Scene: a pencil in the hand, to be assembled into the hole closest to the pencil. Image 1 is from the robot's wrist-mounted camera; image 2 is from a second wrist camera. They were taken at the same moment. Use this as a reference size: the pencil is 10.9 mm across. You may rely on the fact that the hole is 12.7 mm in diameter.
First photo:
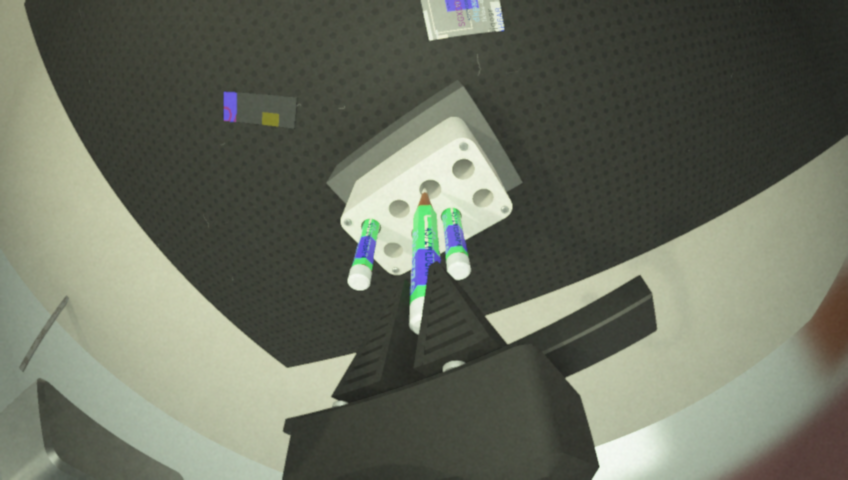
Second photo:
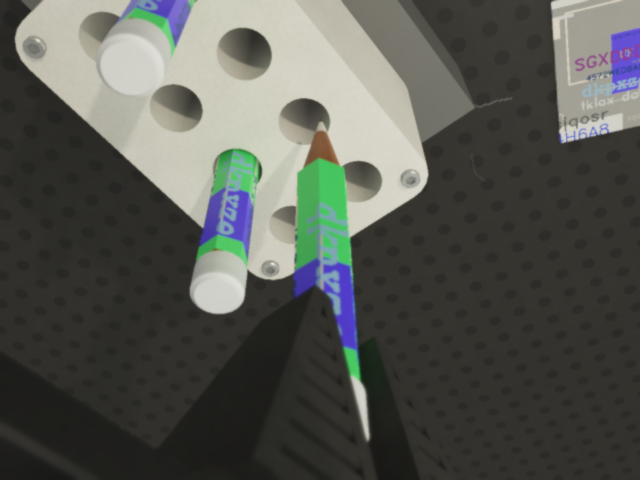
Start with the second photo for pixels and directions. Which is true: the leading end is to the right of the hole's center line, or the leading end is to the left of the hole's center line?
Right
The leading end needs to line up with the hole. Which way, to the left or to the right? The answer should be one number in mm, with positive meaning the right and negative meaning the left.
-4
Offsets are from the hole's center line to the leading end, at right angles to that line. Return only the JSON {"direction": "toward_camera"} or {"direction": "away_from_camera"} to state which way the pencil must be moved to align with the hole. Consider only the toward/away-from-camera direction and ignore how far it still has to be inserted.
{"direction": "away_from_camera"}
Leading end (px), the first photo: [424, 189]
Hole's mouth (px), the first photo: [430, 189]
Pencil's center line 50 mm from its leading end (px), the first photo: [425, 247]
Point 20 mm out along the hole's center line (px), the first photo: [431, 207]
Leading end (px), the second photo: [320, 123]
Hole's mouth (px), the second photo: [304, 122]
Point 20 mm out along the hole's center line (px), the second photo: [303, 163]
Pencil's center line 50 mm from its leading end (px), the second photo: [323, 255]
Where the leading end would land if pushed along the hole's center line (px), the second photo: [320, 108]
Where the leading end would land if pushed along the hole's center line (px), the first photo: [424, 182]
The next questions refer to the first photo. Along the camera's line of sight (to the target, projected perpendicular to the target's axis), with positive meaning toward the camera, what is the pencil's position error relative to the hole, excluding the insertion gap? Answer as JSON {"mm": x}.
{"mm": 4}
